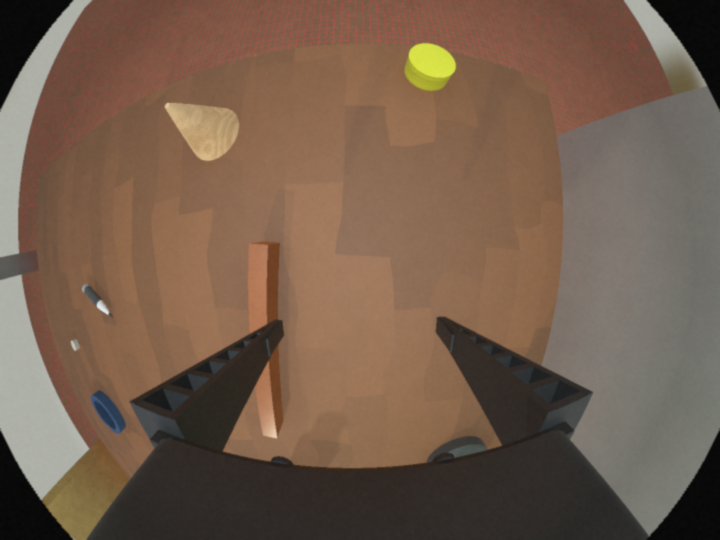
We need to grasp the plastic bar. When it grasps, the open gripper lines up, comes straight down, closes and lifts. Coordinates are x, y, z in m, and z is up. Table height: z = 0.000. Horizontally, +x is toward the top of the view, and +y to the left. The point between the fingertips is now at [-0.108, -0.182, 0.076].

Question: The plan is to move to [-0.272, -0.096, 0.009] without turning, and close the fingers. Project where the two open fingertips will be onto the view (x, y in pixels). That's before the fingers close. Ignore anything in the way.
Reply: [249, 421] and [326, 429]

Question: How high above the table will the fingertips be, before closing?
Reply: 0.009 m

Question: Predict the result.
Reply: It's held firmly, and lifts cleanly.

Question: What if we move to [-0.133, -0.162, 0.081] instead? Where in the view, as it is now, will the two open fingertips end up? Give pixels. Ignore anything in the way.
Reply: [256, 363] and [403, 364]

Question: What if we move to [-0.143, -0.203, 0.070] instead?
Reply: [320, 369] and [455, 363]

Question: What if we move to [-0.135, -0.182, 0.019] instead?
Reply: [304, 330] and [414, 328]

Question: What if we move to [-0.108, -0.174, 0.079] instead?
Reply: [270, 329] and [426, 327]
